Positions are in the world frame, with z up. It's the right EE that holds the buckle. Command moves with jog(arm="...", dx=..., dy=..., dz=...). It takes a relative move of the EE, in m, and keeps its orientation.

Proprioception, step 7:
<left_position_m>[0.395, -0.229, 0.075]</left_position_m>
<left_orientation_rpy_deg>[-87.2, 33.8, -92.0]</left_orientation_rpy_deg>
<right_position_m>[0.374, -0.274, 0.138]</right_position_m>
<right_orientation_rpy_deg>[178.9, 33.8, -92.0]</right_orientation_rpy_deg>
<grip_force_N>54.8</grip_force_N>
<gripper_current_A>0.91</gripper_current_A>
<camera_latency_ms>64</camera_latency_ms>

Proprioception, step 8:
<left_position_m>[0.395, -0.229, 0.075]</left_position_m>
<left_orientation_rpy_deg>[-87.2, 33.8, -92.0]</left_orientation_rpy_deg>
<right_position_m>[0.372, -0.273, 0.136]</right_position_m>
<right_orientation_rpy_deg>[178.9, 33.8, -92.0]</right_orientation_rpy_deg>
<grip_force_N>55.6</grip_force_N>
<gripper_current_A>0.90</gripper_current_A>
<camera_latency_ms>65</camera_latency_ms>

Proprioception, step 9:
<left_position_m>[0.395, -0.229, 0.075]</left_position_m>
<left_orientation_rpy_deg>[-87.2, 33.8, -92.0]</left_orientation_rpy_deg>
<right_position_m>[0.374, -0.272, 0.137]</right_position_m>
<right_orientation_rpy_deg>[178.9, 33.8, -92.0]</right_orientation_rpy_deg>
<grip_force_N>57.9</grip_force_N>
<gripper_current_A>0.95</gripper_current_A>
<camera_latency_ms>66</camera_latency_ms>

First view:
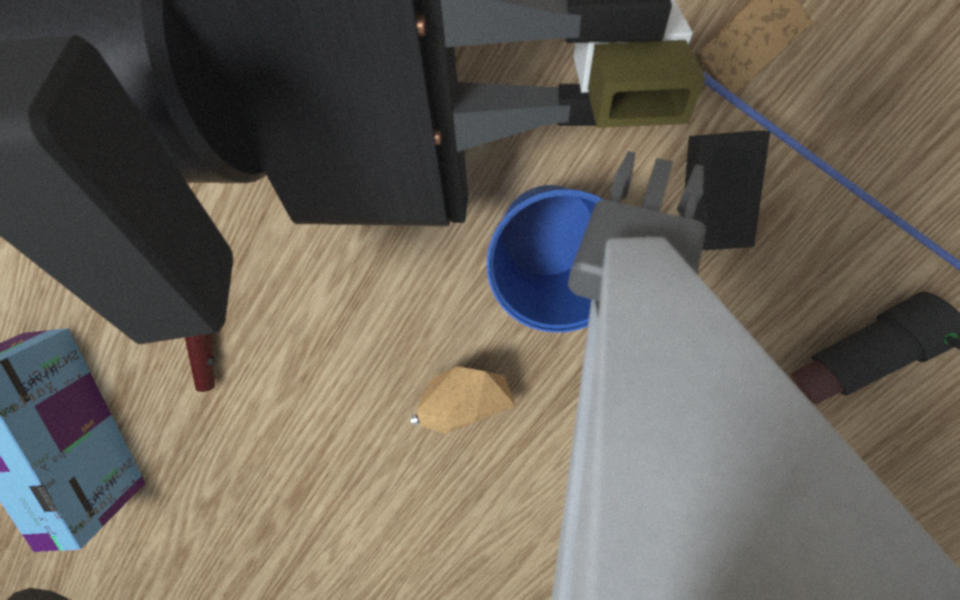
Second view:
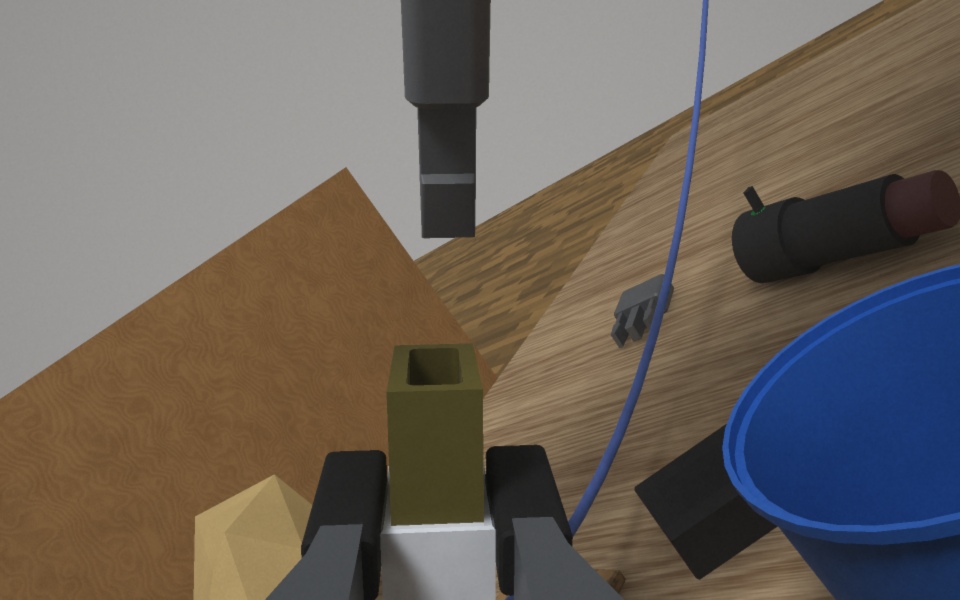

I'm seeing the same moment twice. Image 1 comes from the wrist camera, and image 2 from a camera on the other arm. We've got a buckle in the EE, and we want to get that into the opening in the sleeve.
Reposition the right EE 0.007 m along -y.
jog(arm="right", dx=0.000, dy=-0.007, dz=0.000)
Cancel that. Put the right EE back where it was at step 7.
jog(arm="right", dx=0.000, dy=-0.002, dz=0.001)
